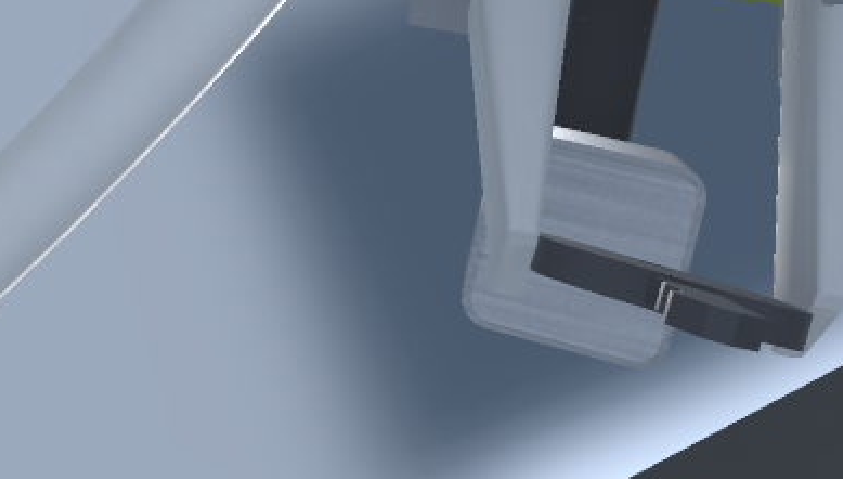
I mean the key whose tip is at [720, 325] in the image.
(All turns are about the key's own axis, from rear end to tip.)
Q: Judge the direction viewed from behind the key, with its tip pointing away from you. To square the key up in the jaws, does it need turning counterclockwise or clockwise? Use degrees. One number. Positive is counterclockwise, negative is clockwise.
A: -4
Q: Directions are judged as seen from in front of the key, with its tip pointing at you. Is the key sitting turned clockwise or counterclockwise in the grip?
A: Clockwise
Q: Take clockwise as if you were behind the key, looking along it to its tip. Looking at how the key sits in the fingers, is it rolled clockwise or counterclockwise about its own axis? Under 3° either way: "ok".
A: Counterclockwise
